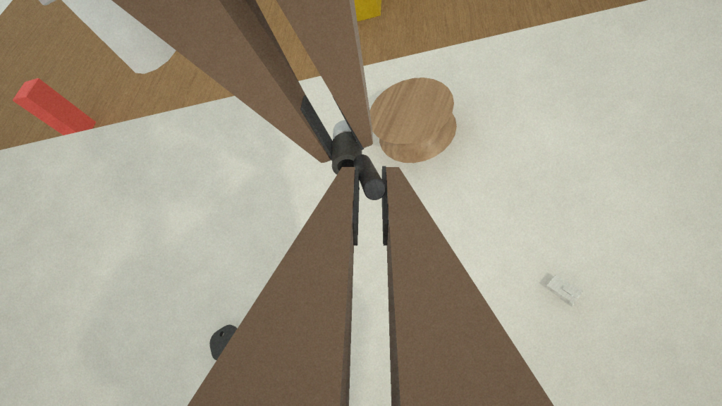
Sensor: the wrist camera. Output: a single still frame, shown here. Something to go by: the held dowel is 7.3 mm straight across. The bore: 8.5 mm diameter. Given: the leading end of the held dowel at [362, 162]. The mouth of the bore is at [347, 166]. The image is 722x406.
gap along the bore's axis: 1.7 mm
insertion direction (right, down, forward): [-0.03, -0.74, 0.68]
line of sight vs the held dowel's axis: 15°
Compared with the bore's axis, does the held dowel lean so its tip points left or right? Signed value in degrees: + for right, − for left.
-5
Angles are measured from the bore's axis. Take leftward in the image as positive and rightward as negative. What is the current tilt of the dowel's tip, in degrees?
5°
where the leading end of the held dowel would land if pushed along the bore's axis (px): [362, 160]
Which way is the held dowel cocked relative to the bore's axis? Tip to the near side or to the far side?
far side
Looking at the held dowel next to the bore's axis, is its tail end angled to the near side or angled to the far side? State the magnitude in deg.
near side, 28°
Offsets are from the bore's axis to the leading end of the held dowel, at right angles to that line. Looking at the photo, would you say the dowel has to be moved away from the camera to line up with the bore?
Yes
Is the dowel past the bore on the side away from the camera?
No
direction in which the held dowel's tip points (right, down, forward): [-0.11, -0.33, 0.94]
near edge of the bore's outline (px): [346, 159]
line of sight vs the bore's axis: 42°
